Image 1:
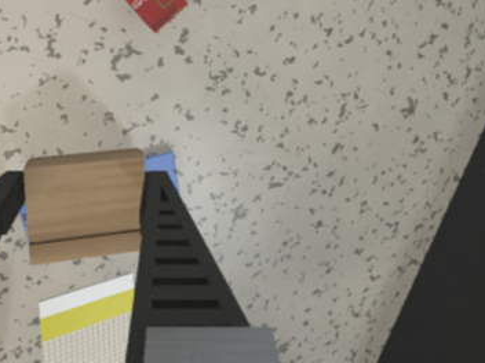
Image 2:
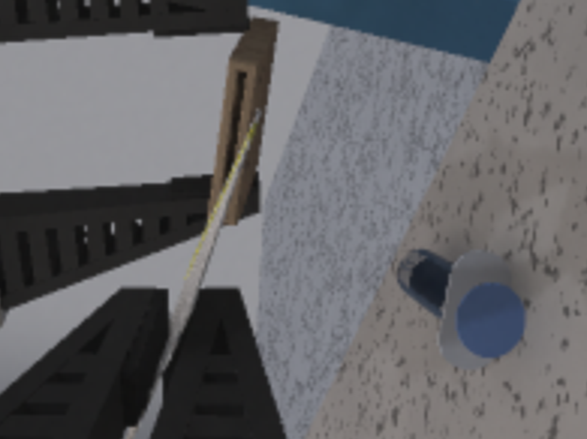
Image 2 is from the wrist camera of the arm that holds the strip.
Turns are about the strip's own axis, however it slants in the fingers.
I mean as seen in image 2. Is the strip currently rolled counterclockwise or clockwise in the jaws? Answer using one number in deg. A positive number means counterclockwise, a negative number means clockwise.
-24.2
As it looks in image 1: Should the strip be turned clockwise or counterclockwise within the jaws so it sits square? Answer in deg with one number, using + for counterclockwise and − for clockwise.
-24.2
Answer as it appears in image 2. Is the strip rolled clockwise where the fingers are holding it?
yes
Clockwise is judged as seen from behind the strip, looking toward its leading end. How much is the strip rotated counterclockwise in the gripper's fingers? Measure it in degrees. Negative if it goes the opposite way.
-24.2
